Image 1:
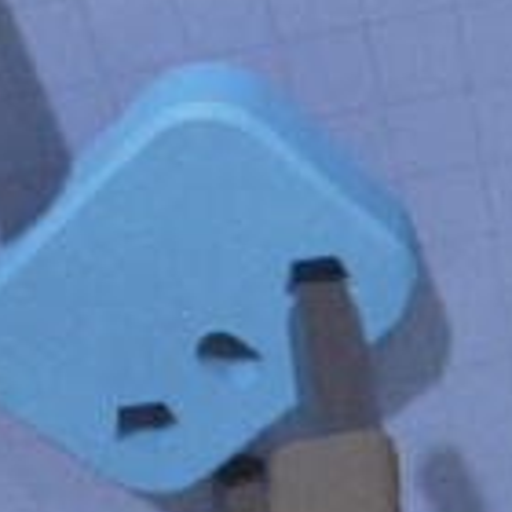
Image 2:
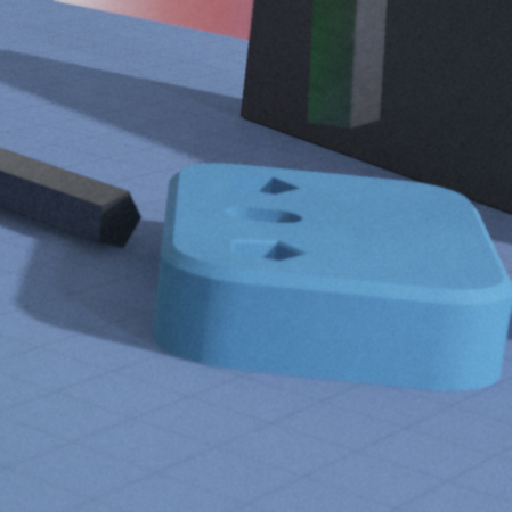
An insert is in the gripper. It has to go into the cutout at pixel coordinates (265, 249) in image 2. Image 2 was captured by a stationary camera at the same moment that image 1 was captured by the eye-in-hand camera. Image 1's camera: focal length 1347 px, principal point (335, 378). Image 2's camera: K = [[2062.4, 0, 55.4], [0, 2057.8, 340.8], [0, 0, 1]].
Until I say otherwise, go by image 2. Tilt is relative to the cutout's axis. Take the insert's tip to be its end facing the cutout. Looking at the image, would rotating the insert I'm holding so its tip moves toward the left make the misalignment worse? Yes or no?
No
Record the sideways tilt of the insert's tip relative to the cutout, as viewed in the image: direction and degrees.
Right, 4°
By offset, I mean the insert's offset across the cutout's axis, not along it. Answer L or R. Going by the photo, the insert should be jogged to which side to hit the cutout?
L
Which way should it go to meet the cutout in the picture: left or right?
Left
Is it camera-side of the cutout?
Yes.
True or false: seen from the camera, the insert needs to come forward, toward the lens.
False
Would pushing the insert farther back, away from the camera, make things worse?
No
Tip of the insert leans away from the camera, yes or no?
Yes
